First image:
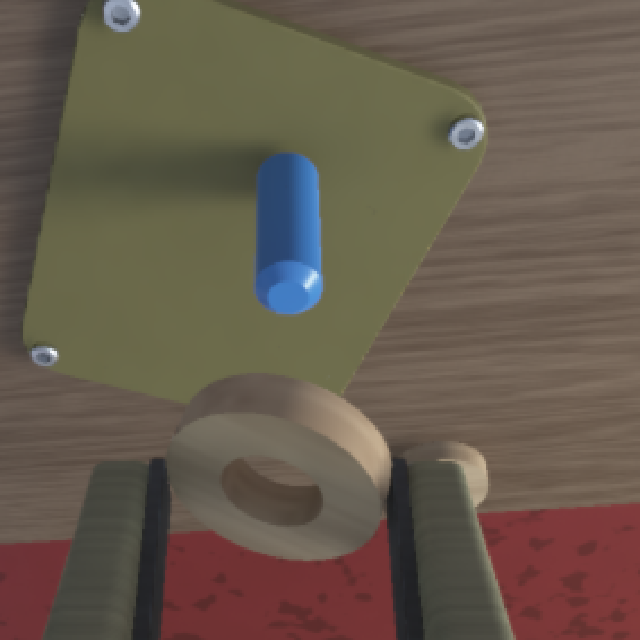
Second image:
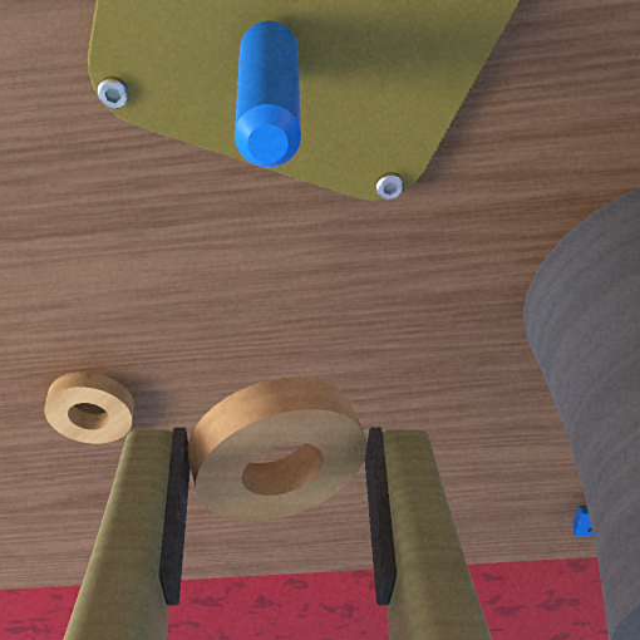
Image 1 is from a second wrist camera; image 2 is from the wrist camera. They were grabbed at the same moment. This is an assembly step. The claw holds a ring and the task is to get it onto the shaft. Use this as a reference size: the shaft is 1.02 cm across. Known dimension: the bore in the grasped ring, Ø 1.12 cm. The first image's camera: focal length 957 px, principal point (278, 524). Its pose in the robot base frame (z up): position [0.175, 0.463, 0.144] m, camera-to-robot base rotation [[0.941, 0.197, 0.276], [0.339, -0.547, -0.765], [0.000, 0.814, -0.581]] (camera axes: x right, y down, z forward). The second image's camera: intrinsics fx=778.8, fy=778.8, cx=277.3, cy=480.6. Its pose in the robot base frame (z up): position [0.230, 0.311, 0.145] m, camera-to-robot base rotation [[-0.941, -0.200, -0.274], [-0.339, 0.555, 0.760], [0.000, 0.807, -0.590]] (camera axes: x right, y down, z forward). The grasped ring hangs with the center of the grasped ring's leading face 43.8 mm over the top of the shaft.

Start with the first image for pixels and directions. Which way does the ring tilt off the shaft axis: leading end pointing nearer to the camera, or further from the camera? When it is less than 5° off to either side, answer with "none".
none
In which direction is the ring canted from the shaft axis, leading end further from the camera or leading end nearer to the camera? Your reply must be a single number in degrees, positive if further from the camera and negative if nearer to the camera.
1
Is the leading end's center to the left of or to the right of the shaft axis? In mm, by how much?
Left, 0.4 mm
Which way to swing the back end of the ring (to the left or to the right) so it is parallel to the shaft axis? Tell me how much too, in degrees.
Right, 16°
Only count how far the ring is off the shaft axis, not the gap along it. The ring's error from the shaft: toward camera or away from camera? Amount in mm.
Toward camera, 16.7 mm.
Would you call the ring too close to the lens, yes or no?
Yes
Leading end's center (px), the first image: (286, 452)
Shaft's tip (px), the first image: (288, 297)
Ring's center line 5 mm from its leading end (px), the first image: (273, 487)
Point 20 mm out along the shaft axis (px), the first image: (289, 396)
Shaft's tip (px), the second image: (267, 144)
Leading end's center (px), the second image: (271, 436)
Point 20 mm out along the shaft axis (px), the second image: (266, 224)
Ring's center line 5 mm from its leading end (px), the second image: (281, 465)
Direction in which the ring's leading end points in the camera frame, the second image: [-0.27, -0.79, 0.55]
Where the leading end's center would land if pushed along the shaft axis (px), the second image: (272, 236)
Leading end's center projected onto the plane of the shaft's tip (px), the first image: (284, 201)
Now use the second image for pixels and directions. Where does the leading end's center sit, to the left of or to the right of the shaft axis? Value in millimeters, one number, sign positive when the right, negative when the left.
0.9
